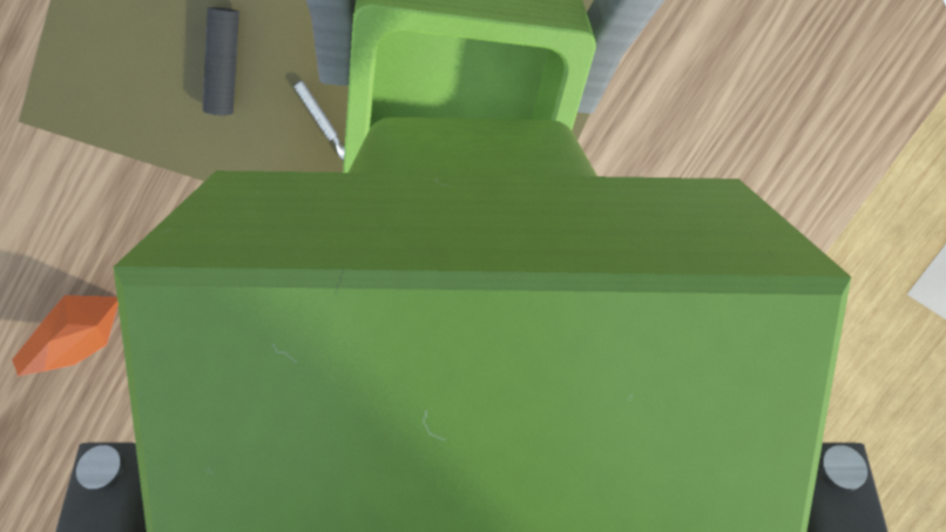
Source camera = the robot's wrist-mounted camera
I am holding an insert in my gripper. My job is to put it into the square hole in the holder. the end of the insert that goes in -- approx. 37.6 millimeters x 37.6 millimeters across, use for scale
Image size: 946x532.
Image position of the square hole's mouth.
(461, 120)
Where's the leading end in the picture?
(469, 219)
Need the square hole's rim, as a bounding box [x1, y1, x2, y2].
[364, 29, 570, 197]
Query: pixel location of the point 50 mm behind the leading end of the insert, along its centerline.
(472, 354)
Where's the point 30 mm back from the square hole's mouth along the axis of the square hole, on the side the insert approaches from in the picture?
(465, 215)
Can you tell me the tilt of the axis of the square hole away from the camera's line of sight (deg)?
35°
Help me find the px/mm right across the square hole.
4.7
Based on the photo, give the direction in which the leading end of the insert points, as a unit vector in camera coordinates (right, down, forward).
[-0.01, -0.30, 0.95]
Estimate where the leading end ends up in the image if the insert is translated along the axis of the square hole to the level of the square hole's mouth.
(464, 120)
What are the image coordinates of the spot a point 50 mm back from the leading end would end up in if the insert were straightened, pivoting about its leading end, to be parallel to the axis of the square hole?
(481, 468)
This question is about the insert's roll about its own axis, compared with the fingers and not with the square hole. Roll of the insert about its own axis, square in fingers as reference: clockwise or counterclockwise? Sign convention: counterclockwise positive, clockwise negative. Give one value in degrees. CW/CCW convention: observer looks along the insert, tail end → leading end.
-1
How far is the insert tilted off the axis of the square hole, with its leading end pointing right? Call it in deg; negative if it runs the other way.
1
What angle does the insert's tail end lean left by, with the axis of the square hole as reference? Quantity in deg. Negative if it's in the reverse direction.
1
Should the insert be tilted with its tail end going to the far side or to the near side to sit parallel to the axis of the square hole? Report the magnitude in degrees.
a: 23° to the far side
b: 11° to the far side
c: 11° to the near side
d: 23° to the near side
a
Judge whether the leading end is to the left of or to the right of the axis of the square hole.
Right
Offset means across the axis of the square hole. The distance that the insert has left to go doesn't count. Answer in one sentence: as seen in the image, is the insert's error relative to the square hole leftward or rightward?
Its error is rightward.
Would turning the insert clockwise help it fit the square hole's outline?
Yes.
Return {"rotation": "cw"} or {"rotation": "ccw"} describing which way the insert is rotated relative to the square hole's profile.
{"rotation": "ccw"}
